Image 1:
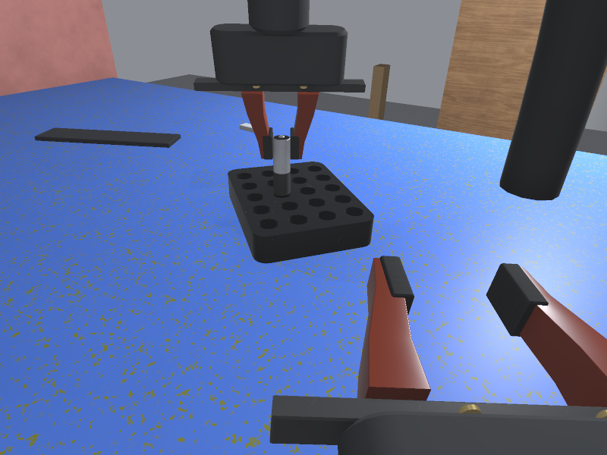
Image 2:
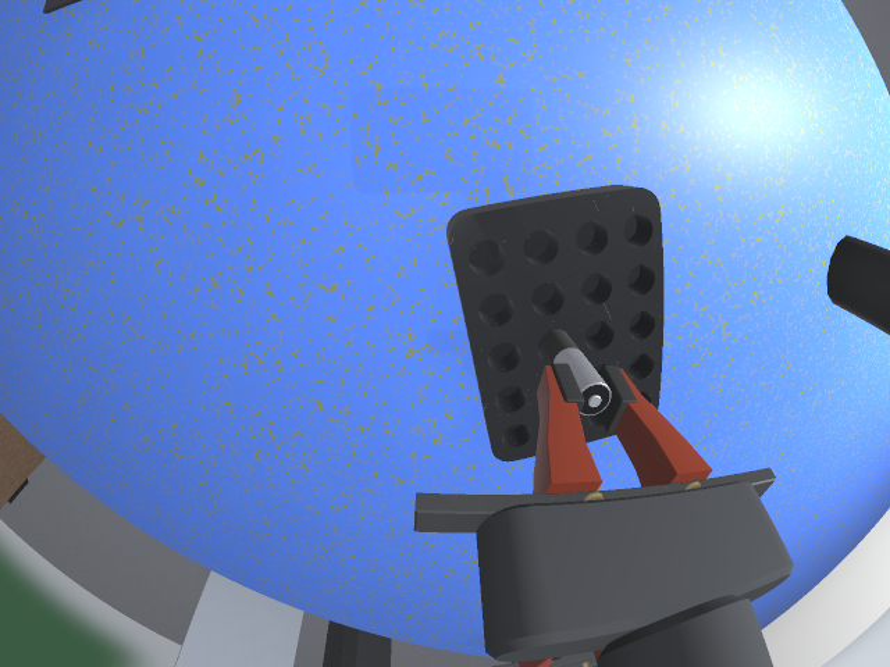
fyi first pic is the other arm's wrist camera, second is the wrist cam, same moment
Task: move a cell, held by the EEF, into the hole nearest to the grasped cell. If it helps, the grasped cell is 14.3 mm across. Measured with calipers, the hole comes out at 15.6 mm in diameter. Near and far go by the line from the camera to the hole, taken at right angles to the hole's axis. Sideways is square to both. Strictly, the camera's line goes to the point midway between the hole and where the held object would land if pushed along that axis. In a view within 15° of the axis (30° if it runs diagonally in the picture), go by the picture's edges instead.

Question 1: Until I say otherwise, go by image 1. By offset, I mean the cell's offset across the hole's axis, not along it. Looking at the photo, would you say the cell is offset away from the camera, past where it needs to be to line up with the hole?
Yes

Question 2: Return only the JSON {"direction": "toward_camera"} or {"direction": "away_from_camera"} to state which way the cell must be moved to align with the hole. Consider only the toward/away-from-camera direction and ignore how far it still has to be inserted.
{"direction": "toward_camera"}

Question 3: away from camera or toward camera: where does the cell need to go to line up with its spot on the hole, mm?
toward camera, 2 mm
